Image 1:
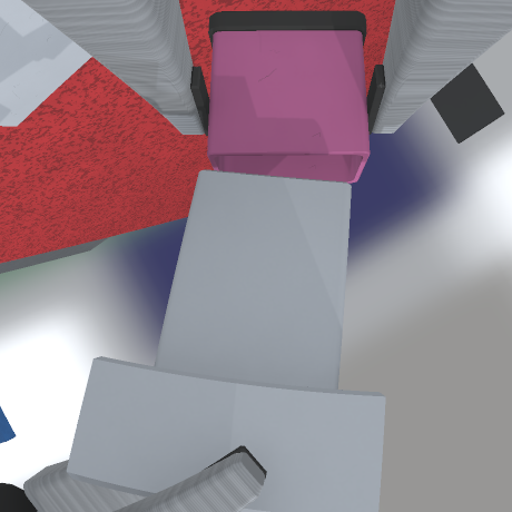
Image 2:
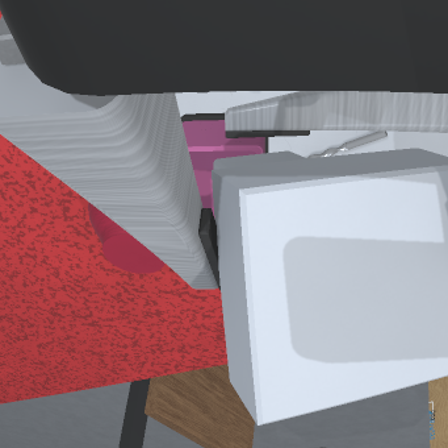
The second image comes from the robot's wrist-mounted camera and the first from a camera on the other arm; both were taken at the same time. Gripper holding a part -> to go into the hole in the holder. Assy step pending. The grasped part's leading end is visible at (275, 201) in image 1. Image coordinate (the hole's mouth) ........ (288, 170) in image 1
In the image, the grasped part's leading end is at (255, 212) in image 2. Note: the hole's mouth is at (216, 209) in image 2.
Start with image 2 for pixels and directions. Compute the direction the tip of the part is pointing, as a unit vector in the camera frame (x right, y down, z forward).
[-0.42, -0.31, 0.86]

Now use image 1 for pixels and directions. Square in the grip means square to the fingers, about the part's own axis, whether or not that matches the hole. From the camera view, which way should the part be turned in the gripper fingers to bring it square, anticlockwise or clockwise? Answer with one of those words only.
clockwise

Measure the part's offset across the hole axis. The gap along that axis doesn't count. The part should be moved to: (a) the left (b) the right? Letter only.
b

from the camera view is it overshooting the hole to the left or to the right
to the left

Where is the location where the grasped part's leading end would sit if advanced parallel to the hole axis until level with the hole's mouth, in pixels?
(275, 156)

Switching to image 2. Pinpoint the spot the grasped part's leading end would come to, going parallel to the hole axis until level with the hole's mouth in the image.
(256, 199)

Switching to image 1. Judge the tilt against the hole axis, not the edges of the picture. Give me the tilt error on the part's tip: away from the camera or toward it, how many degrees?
Away from the camera, 19°

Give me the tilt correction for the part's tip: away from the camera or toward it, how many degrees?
Toward the camera, 19°

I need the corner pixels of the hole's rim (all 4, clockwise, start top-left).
(212, 155), (364, 154), (353, 181), (224, 182)

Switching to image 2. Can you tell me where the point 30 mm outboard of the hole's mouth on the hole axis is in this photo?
(208, 246)

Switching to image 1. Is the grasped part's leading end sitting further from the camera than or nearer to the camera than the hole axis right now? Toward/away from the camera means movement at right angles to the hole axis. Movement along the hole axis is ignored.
Nearer

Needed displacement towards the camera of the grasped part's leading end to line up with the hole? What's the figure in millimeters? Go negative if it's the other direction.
-13.3

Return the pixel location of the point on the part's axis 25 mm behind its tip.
(262, 291)

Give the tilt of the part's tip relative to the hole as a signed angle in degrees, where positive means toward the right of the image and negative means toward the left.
+7°

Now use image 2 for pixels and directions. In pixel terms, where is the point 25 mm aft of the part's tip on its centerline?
(283, 233)

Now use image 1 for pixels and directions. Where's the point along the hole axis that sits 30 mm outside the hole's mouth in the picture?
(289, 275)

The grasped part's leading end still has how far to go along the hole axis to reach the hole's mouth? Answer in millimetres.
12.2 mm

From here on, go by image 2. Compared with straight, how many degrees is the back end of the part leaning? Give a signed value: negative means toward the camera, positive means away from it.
-10°

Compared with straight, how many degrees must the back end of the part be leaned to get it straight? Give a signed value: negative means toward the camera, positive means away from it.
+10°
